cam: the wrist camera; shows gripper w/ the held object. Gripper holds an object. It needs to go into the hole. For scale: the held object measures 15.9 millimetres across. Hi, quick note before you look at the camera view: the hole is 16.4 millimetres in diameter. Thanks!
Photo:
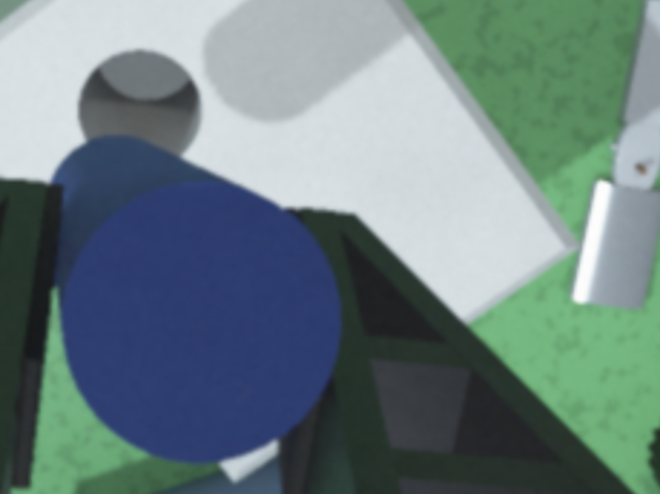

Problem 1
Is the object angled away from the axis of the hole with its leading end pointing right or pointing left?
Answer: Left
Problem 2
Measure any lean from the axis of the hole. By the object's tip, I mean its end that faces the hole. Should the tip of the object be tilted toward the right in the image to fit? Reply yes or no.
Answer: yes
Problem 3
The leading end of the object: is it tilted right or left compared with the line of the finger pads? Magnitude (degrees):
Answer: 2° left
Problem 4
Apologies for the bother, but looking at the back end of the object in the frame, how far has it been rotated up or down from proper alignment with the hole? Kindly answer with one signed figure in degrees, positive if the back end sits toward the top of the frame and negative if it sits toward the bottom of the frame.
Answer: +13°
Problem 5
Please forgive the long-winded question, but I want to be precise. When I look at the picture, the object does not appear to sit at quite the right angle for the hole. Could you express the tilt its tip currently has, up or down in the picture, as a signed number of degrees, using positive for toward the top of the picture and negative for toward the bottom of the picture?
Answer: -13°
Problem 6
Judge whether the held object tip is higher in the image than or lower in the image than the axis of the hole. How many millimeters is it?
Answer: 3.8 mm lower
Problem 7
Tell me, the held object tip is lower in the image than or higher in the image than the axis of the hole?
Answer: Lower
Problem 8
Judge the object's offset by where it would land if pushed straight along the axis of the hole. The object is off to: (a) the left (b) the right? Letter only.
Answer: a
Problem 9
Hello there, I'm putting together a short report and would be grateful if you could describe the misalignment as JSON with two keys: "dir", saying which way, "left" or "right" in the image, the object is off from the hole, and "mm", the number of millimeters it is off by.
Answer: {"dir": "left", "mm": 1.9}
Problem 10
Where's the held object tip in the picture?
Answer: [116, 204]
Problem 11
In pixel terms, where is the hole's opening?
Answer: [139, 110]
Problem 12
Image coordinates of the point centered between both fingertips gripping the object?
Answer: [166, 254]
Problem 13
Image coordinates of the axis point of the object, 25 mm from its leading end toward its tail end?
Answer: [130, 223]
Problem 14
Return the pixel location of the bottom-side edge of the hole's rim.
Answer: [140, 171]
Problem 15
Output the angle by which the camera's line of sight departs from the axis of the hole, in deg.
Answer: 14
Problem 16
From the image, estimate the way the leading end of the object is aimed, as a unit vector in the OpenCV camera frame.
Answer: [-0.09, 0.02, 1.00]
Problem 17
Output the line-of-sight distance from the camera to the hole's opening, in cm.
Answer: 20.6 cm
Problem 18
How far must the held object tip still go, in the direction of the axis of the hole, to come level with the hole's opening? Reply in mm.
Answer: Can't tell exactly when looking along the axis: probably 13 to 35 mm. A side view would settle it.
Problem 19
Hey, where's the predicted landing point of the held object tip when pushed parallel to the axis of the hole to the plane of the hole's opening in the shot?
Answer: [125, 139]
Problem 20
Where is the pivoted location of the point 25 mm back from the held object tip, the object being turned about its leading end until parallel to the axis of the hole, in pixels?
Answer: [105, 279]
